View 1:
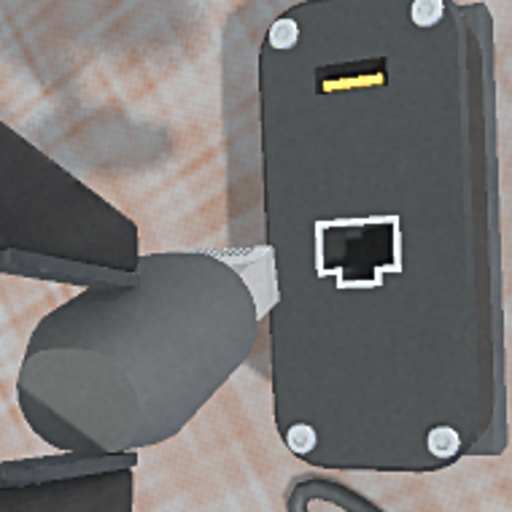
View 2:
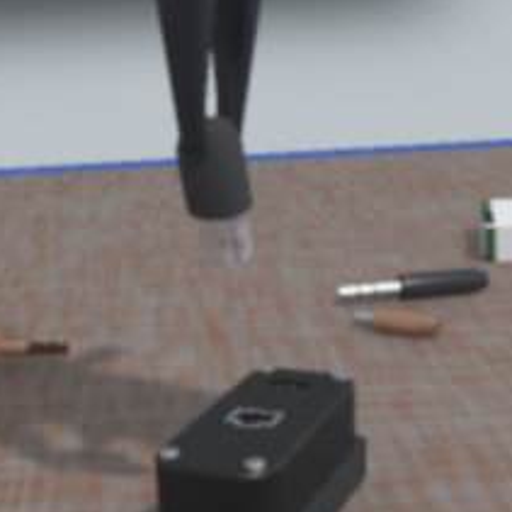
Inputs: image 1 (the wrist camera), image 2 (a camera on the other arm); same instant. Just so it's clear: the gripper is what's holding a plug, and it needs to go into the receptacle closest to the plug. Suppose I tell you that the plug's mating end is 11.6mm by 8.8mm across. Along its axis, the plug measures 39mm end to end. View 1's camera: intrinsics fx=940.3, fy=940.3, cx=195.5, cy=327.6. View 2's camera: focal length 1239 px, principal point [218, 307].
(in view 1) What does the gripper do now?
Tilt the plug's back end 17° up in the image, pivoting on its tip. Move the plug 4.7 mm up in the image and 3.1 mm towards the camera. Then slide it straight in.
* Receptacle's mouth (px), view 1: [357, 246]
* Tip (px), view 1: [231, 273]
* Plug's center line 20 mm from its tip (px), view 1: [164, 329]
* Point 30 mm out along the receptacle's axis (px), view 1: [300, 240]
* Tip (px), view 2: [229, 257]
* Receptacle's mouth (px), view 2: [255, 417]
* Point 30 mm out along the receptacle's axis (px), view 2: [250, 313]
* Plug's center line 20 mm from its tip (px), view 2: [217, 190]
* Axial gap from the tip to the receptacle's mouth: 46.4 mm
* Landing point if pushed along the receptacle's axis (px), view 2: [237, 421]
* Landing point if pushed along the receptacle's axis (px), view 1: [337, 273]
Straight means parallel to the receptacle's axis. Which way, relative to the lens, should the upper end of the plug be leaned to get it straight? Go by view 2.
Away from the lens
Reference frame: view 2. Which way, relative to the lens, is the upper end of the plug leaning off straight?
Toward the lens
